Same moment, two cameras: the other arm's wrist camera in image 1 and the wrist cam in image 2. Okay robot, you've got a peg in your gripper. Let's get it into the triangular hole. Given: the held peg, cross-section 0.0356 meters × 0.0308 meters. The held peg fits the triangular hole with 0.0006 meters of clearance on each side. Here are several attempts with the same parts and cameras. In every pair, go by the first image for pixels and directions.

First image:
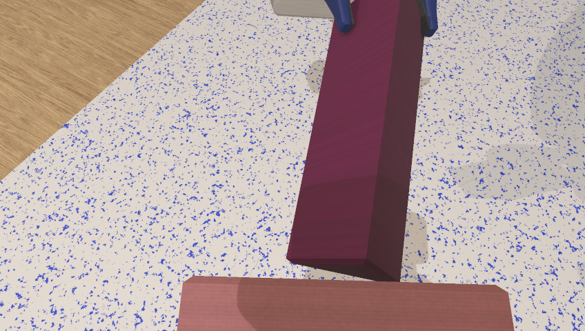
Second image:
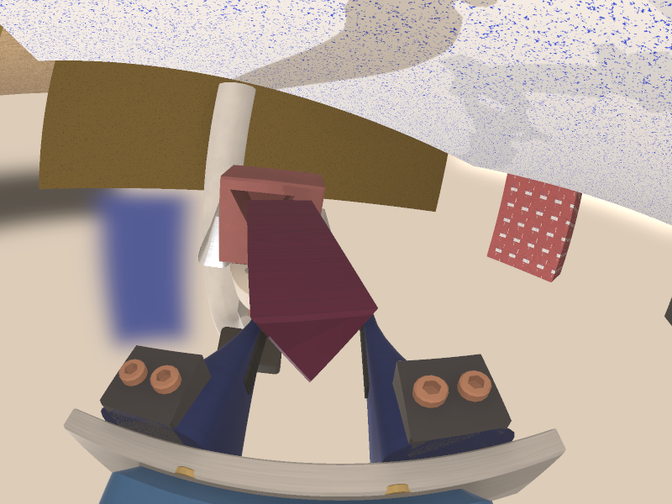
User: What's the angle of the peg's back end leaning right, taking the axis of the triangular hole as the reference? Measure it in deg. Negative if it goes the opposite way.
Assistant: +9.6
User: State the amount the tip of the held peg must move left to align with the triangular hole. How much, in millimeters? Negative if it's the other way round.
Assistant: +11.0
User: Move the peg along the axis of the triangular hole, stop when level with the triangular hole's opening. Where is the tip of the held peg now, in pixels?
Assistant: [349, 291]
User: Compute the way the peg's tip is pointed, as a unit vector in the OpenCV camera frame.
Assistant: [-0.20, 0.92, -0.34]

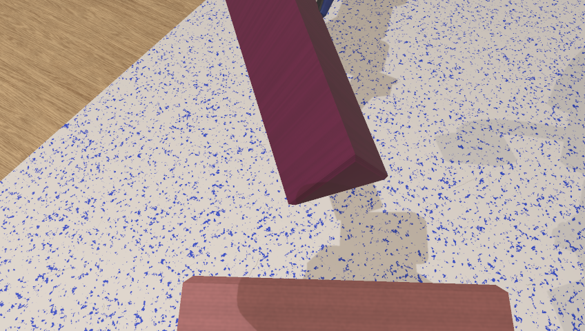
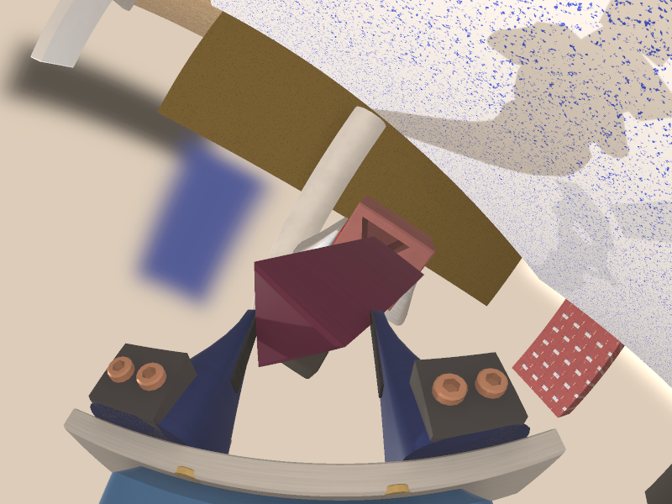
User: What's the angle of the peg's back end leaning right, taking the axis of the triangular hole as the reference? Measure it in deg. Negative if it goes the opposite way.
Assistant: -18.4
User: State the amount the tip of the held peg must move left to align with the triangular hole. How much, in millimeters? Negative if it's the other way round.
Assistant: +10.6
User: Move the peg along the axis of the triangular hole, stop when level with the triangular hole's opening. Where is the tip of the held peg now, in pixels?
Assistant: [347, 292]
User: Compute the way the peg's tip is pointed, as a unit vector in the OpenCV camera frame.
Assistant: [0.29, 0.89, -0.34]

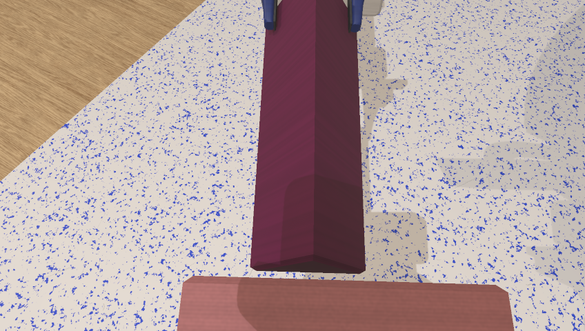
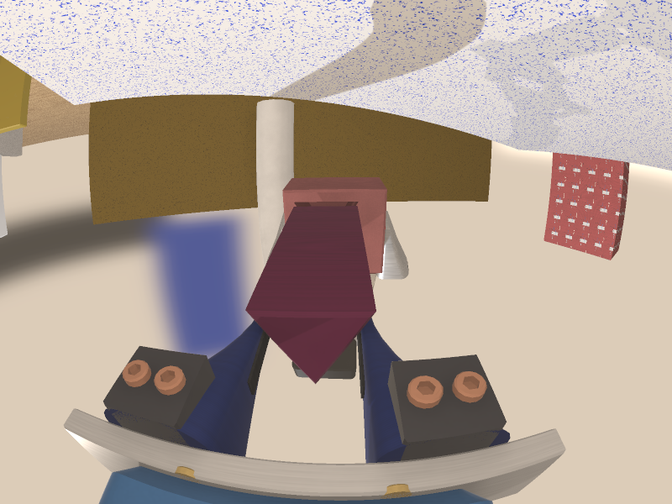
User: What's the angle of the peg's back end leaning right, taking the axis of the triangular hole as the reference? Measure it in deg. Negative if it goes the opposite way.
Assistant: 0.0
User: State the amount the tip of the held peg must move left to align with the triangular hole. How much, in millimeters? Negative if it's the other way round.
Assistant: 0.0
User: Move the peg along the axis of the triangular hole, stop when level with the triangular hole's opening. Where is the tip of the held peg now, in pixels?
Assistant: [309, 290]
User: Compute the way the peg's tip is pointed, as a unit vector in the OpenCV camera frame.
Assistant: [-0.03, 0.93, -0.36]

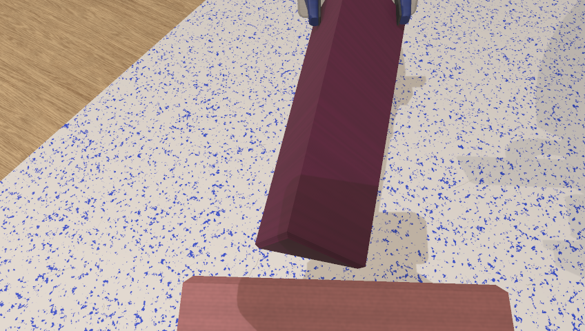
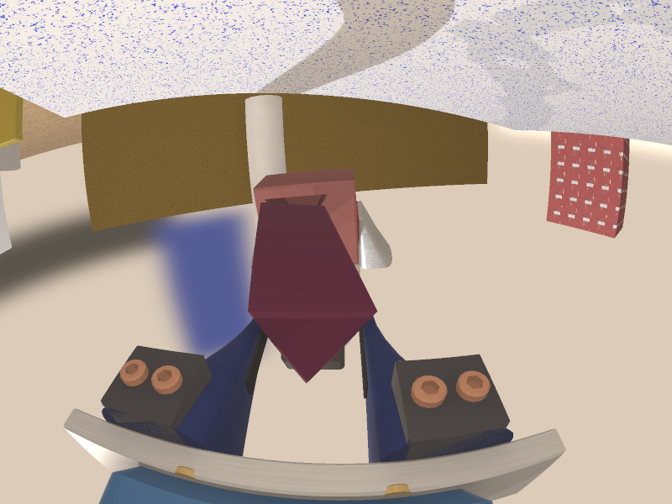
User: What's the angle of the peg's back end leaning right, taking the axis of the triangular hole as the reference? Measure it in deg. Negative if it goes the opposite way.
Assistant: +11.5
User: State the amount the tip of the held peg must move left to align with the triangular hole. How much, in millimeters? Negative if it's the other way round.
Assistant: -2.4
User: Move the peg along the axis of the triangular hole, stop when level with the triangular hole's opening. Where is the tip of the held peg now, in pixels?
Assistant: [300, 290]
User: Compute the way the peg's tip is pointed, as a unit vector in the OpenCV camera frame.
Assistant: [-0.23, 0.91, -0.35]
